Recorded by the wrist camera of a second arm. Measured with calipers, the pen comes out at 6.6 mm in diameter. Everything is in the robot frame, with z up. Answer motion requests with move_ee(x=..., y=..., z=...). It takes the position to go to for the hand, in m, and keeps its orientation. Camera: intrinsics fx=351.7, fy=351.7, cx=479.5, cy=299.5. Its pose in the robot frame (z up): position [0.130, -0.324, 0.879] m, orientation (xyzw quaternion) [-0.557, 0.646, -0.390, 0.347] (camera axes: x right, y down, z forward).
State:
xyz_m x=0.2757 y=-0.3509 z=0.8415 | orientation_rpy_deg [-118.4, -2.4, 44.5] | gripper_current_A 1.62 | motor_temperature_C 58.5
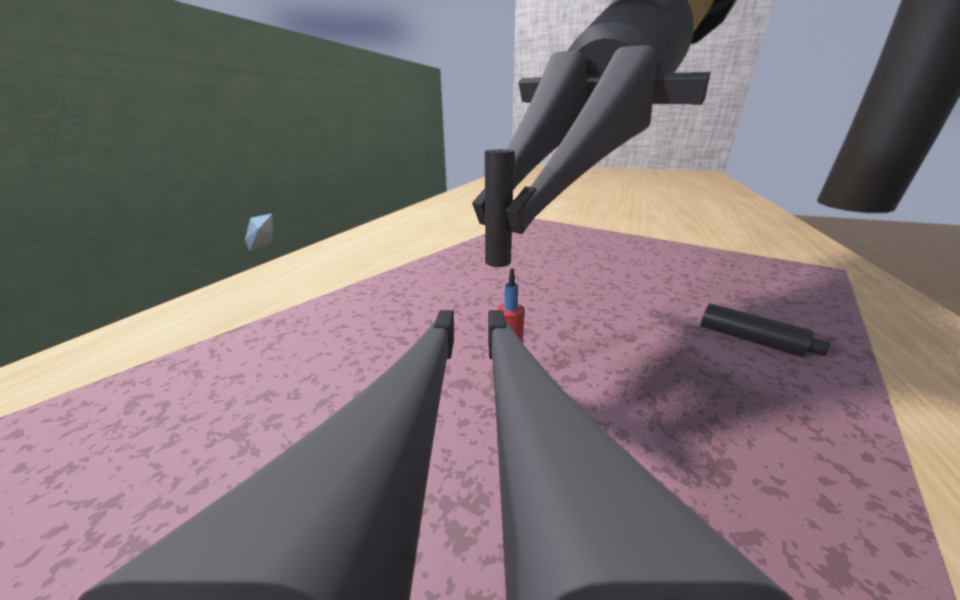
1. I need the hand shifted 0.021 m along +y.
move_ee(x=0.2757, y=-0.3299, z=0.8415)
